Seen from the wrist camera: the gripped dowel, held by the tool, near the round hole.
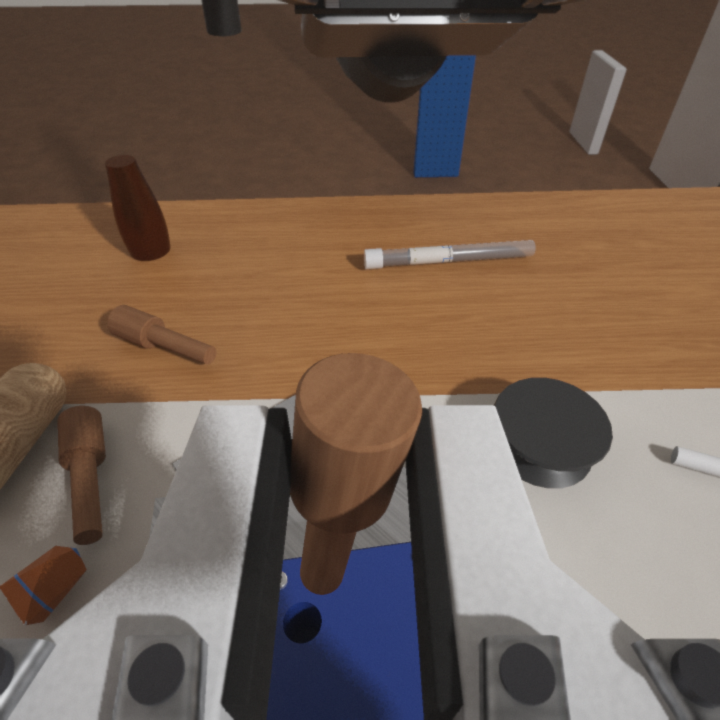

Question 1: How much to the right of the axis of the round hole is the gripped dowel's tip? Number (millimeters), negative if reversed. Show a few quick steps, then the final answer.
Tip at [321, 572], round hole at [302, 622]
Gap along the axis ≈ 25.5 mm
Pushed straight in, it lands at [327, 617]
Its miss has a component of 26.0 px to the right
Scale that way ≈ 4.47 px/mm
Offset = 26.0 / 4.47 = 5.8 mm
Answer: 5.8

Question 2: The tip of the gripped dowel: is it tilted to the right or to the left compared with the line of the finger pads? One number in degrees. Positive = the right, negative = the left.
-8

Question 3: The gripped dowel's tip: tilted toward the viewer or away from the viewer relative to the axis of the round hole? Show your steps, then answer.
Tip at [321, 572]
50 mm back along its center line: [356, 413]
If it were straight, that would be at [300, 407]
The difference has a component of 14.1 px toward the viewer
At about 6.37 px/mm, that's 14.1 / 6.37 = 2.2 mm
Its rear end leans asin(2.2 / 50) = 3° that way, so its tip points away from the viewer
Answer: away

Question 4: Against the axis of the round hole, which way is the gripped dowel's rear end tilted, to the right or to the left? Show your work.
Tip at [321, 572]
50 mm back along its center line: [356, 413]
If it were straight, that would be at [300, 407]
The difference has a component of 53.4 px to the right
At about 8.1 px/mm, that's 53.4 / 8.1 = 6.6 mm
Its rear end leans asin(6.6 / 50) = 8° that way, so its tip points to the left
Answer: right

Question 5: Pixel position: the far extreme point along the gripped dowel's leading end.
[317, 551]

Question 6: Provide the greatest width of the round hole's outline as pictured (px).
42 px

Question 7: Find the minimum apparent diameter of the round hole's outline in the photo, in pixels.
38 px
